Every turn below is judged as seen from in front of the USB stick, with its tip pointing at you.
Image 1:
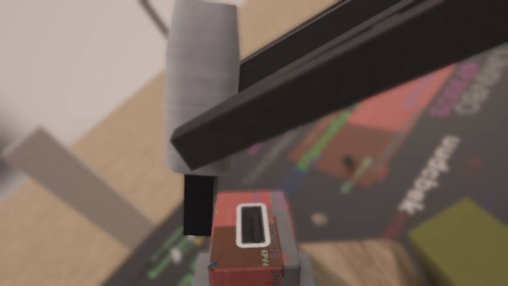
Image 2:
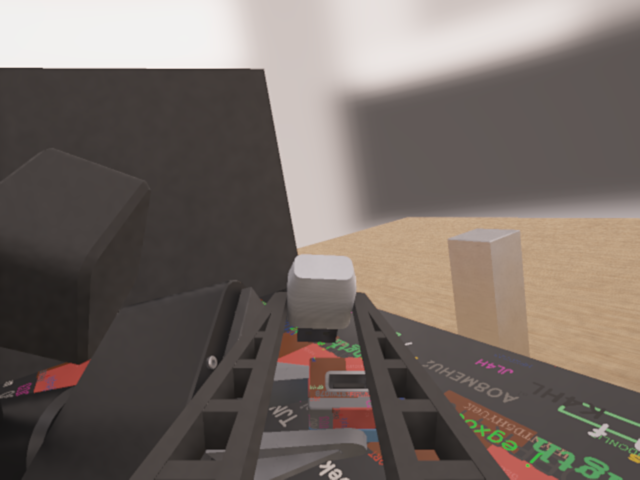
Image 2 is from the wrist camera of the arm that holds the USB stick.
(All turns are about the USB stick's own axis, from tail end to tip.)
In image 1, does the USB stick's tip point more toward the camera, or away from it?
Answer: Away
